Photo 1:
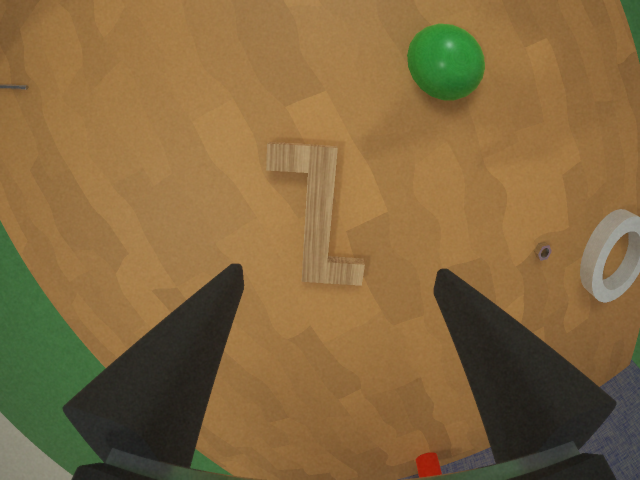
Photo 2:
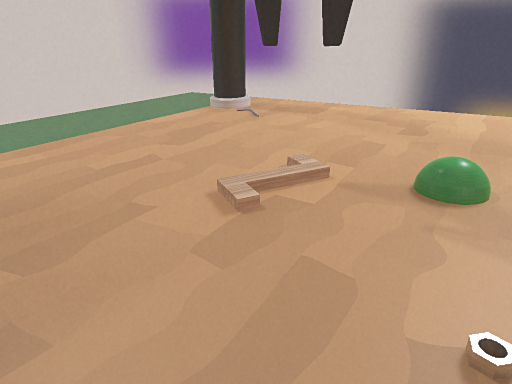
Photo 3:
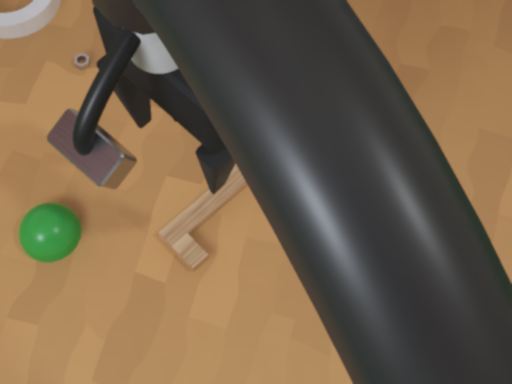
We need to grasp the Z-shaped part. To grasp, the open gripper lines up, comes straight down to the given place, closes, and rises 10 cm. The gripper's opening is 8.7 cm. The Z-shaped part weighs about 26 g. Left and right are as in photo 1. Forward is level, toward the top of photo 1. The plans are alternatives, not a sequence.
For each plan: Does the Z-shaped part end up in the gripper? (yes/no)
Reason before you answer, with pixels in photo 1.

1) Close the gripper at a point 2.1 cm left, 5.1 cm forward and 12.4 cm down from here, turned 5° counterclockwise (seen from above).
Open fingertips: [251, 141] and [364, 133]
Their height above the table: 0.2 cm
Way in: clear.
The fingers overlap it by 1.0 cm from their tips.
They meet a corner or a slope.
That's too steep for friction to hold.
Answer: no

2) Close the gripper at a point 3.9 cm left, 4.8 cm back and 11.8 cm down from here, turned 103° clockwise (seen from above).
Open fingertips: [276, 298] and [298, 209]
Their height above the table: 0.8 cm
Way in: a finger hits the Z-shaped part at [305, 208].
Answer: no
